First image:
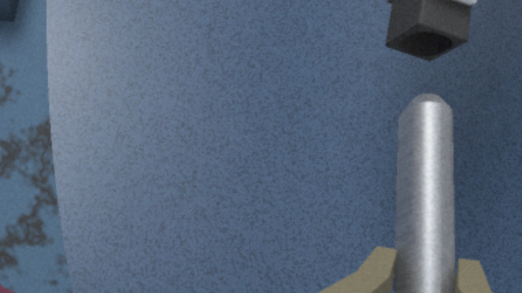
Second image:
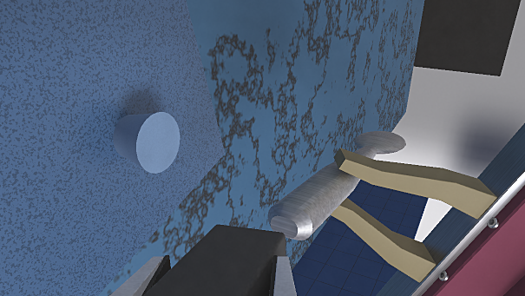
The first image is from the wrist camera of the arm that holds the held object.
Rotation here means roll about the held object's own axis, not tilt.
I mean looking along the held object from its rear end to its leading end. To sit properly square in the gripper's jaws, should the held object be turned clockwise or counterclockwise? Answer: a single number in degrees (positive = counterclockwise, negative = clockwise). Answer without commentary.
24
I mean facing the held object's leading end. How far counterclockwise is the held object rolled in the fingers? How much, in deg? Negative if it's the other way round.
24
